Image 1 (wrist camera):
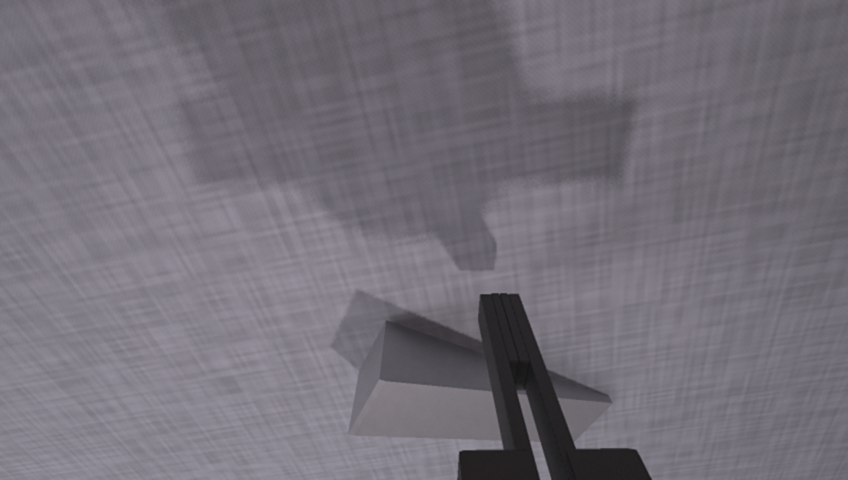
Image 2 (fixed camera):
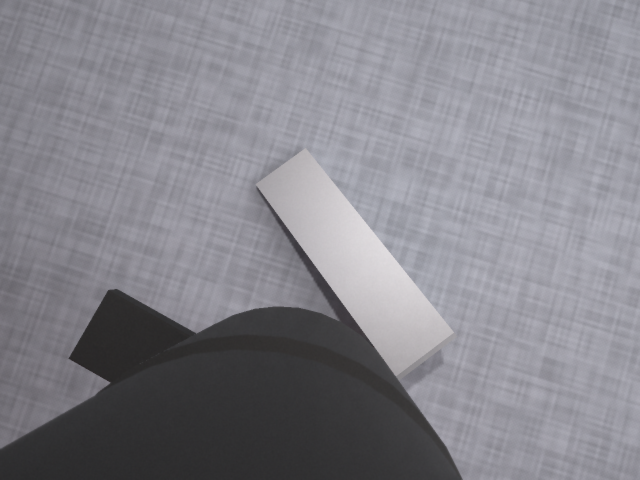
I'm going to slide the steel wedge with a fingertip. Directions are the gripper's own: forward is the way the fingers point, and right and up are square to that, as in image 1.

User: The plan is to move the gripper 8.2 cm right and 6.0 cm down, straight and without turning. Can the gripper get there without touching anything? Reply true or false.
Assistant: true

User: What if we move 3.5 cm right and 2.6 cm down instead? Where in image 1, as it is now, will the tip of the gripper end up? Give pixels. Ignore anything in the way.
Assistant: [592, 365]

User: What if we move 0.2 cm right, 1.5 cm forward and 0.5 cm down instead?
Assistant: [495, 291]
